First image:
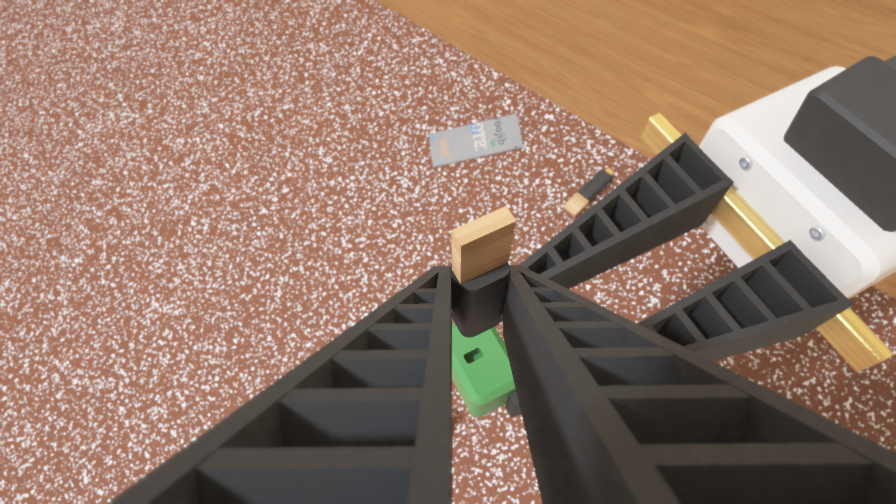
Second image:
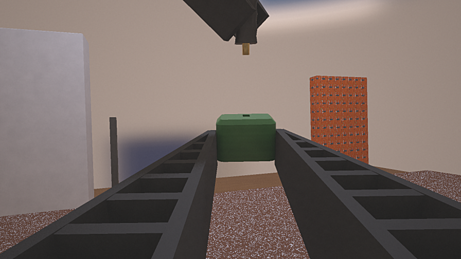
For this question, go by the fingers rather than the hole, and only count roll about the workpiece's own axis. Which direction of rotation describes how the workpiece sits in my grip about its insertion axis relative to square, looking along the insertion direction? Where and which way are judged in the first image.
Counterclockwise
